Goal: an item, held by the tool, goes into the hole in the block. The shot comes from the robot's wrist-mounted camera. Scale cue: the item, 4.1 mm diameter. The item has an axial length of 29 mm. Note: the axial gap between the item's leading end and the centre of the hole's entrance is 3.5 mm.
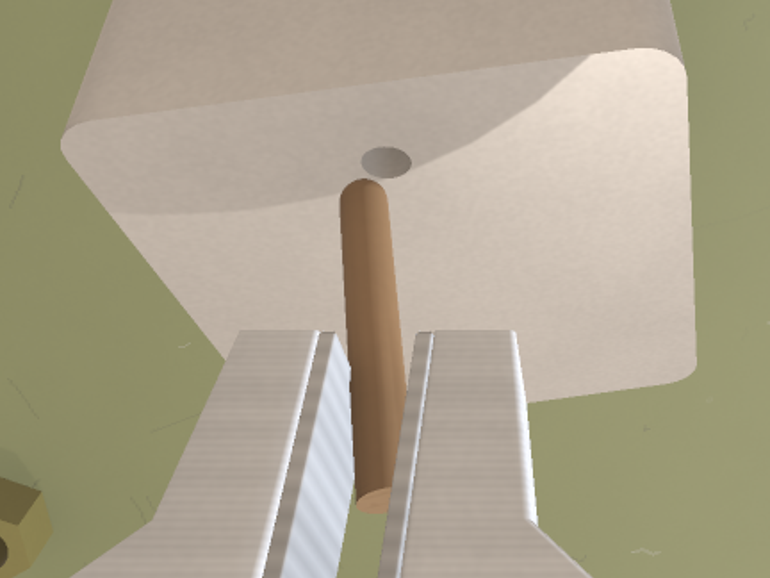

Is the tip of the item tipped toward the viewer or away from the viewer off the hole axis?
Away
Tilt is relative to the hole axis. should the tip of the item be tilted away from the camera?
no
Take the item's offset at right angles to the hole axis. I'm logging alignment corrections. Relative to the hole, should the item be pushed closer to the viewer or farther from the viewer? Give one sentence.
It should be pushed farther from the viewer.
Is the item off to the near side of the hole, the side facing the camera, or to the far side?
near
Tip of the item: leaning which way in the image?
Left
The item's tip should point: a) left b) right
b
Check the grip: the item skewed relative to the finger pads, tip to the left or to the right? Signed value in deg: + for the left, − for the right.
13.5
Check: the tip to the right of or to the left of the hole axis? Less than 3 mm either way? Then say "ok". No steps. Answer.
ok
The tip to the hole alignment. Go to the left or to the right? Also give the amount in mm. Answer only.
2.0 mm right
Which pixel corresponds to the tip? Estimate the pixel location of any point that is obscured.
x=362, y=184
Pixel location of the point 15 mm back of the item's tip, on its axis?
x=373, y=329
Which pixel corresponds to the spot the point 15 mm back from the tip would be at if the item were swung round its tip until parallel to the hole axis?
x=349, y=333
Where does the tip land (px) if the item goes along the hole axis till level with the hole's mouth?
x=364, y=155
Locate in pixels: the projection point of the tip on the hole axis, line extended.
x=384, y=192
